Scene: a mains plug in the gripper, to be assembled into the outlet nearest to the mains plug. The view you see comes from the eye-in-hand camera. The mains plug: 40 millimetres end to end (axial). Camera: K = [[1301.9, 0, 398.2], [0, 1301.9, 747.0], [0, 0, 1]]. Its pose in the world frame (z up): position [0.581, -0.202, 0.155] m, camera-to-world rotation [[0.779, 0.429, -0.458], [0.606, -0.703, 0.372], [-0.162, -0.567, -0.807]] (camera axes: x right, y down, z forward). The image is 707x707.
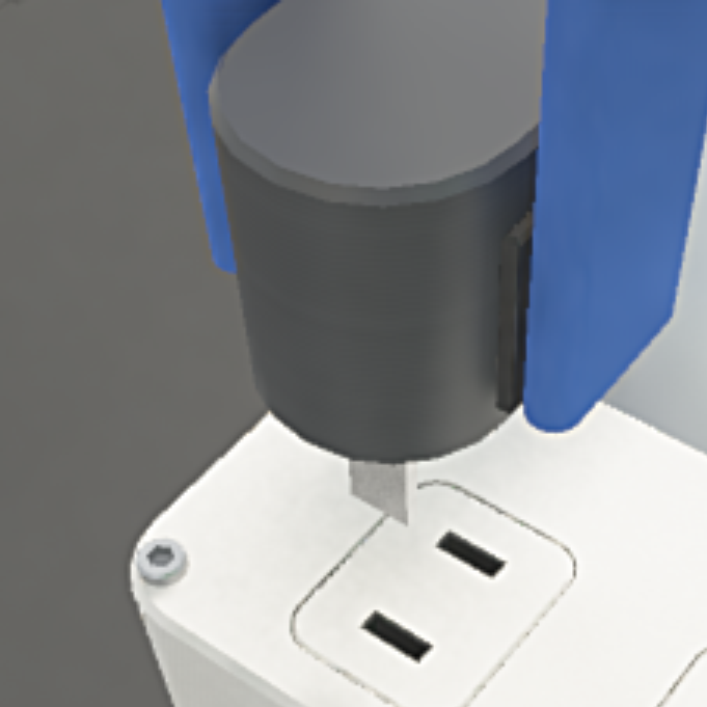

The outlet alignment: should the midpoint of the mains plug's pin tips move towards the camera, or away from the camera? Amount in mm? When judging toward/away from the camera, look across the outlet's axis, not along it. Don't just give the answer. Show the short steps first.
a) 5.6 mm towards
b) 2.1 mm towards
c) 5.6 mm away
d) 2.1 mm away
Leading end at x=426, y=463, outlet at x=434, y=594
Gap along the axis ≈ 17.4 mm
Pushed straight in, it lands at x=429, y=578
Its miss has a component of 16.3 px away from the camera
Scale that way ≈ 7.89 px/mm
Offset = 16.3 / 7.89 = 2.1 mm
=> b

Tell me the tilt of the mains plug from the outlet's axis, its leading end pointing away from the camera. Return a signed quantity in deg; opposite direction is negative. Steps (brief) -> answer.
If it were straight, the mains plug would be seen about 42° from end-on
It's seen about 41° from end-on
Its back end leans 42 - 41 = 1° towards the camera, so its leading end points away from the camera
=> 1

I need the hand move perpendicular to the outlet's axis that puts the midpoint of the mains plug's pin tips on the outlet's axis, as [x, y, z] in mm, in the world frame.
[1.6, -1.3, -0.3]

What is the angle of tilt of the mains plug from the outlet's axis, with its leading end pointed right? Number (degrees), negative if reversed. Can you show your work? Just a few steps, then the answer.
Leading end at x=426, y=463
30 mm back along its center line: x=424, y=178
If it were straight, that would be at x=417, y=175
The difference has a component of 6.2 px right
At about 14.06 px/mm, that's 6.2 / 14.06 = 0.4 mm
Its back end leans asin(0.4 / 30) = 1° that way, so its leading end points left
=> -1

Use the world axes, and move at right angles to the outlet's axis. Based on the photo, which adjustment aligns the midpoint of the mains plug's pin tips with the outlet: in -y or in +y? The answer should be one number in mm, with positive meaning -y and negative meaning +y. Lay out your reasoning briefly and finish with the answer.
Move right ≈ 0.5 mm, along [0.78, 0.61, -0.12]
Move away from the camera ≈ -2.1 mm, along [-0.61, 0.79, 0.10]
y: 0.5 × 0.61 + -2.1 × 0.79 = -1.4 mm
=> 1.4

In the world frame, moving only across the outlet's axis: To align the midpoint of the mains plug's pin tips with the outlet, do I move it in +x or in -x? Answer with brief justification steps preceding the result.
Move right ≈ 0.5 mm, along [0.78, 0.61, -0.12]
Move away from the camera ≈ -2.1 mm, along [-0.61, 0.79, 0.10]
x: 0.5 × 0.78 + -2.1 × -0.61 = 1.7 mm
=> +x

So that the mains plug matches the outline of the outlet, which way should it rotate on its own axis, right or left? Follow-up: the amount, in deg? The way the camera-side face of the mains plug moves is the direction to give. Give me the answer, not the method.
1° left

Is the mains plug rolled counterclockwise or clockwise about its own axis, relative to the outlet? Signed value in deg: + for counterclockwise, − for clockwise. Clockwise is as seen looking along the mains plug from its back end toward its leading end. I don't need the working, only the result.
1
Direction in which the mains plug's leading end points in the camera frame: [0.02, 0.48, 0.87]
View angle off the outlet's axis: 36°
